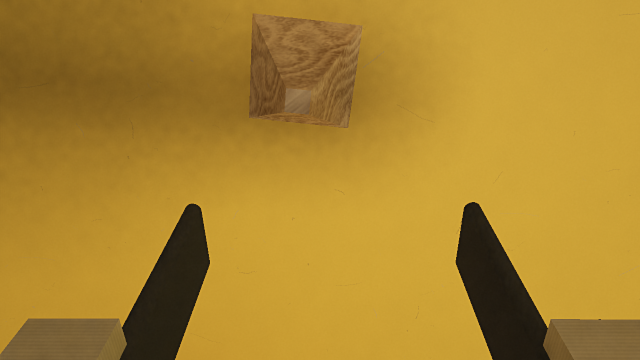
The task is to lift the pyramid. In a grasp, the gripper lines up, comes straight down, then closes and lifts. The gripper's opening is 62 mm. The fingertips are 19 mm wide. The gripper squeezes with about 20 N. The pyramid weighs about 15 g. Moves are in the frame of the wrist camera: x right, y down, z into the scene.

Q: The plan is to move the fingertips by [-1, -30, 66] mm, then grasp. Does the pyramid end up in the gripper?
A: No
